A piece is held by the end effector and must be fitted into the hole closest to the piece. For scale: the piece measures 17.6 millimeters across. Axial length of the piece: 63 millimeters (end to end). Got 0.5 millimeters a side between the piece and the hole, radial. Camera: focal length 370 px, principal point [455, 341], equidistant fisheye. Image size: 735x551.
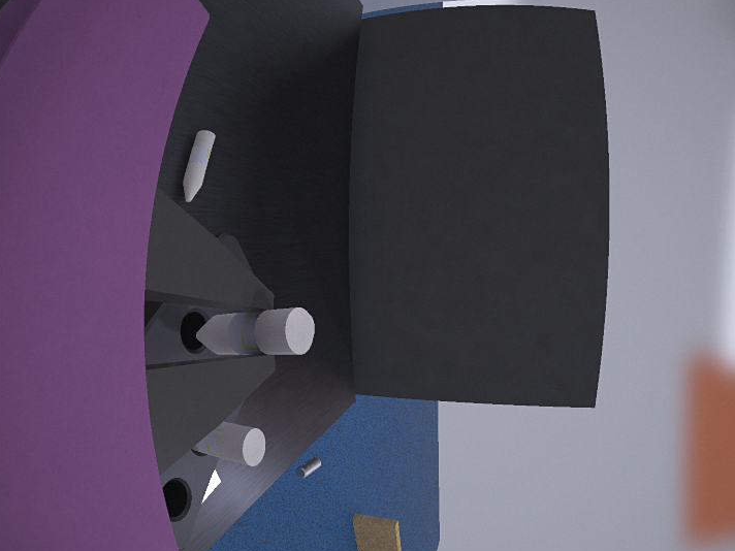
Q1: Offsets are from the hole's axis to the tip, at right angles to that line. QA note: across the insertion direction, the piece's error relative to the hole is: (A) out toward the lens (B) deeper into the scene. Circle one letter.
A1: A
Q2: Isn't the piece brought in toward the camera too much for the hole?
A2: Yes
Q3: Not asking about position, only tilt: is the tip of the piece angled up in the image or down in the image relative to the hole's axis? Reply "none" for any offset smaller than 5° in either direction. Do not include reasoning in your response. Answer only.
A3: none
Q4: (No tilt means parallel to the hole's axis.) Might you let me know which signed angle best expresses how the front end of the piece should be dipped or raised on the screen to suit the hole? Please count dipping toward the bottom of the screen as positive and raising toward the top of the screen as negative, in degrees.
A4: -3.3°
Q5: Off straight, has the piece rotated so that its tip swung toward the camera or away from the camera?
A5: Away from the camera
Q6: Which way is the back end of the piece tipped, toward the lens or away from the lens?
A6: Toward the lens
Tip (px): [199, 335]
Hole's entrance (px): [196, 330]
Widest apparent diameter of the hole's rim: 39 px
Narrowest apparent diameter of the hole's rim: 26 px
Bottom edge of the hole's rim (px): [195, 350]
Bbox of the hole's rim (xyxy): [182, 311, 209, 350]
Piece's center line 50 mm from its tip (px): [274, 332]
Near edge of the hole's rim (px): [182, 330]
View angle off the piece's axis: 36.9°
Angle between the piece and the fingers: 74.9°
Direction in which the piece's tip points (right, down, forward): [-0.97, 0.02, 0.24]
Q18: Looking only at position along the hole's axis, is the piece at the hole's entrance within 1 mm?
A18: No
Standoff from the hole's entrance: 4.4 mm
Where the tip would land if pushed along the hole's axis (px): [193, 335]
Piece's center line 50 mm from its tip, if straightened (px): [282, 339]
